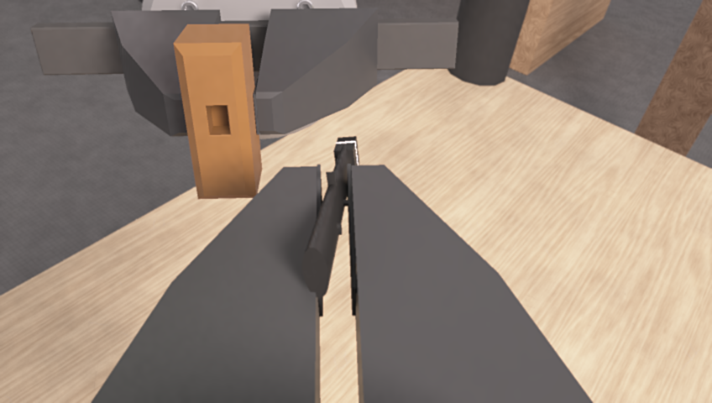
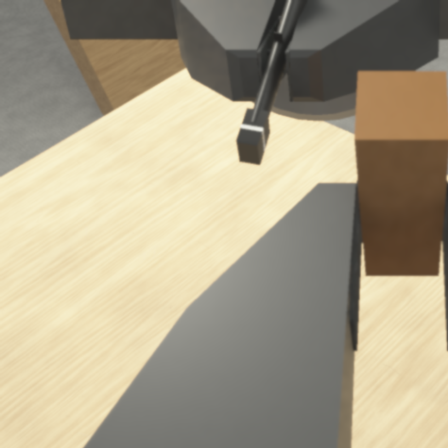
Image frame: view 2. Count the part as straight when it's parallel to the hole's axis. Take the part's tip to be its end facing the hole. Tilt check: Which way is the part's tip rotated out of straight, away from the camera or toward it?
The tip is rotated 5° away from the camera.

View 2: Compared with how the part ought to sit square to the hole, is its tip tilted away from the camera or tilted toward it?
Away from the camera

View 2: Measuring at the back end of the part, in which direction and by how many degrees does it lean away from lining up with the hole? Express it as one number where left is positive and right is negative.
-7°

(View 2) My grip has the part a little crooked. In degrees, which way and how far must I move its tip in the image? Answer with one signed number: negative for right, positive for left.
-7°

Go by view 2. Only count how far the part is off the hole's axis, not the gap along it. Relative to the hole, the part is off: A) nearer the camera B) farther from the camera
B

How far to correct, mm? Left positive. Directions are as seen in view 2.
-25.7 mm

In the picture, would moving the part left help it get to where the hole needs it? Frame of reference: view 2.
No
